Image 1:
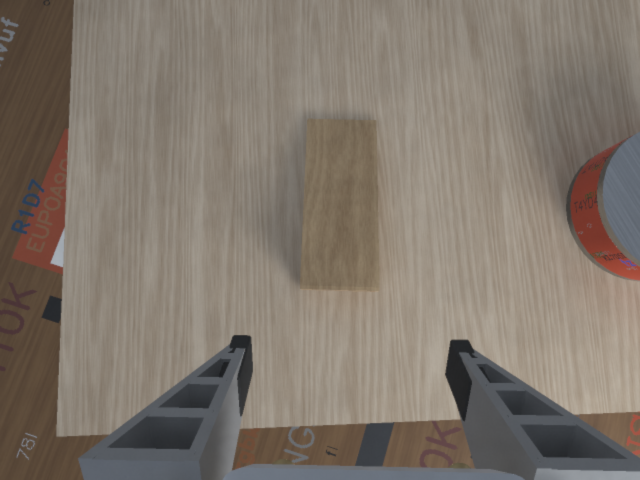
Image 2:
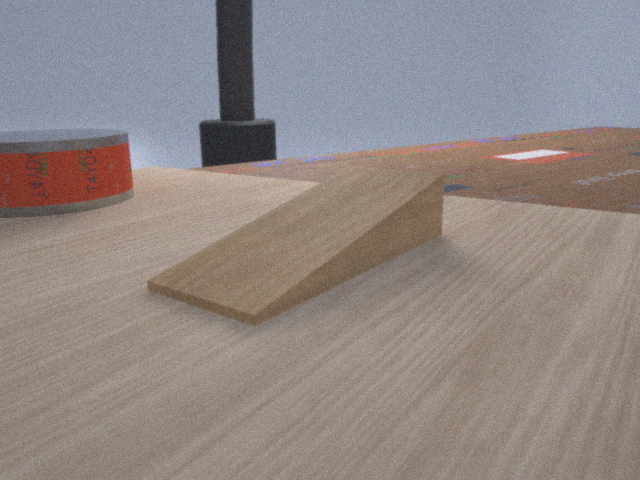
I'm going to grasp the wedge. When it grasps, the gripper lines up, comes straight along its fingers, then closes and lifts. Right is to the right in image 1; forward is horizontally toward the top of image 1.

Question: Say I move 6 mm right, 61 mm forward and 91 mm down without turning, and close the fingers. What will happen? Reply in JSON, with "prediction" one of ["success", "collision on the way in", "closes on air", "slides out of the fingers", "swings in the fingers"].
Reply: {"prediction": "success"}

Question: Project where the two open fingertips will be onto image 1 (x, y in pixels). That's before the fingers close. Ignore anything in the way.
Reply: (290, 227) and (408, 229)

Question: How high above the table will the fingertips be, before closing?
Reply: 13 mm

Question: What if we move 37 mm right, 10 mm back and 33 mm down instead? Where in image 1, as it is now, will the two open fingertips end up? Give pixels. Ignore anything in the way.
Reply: (350, 369) and (512, 372)

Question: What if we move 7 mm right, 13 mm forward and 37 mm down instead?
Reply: (281, 312) and (436, 314)
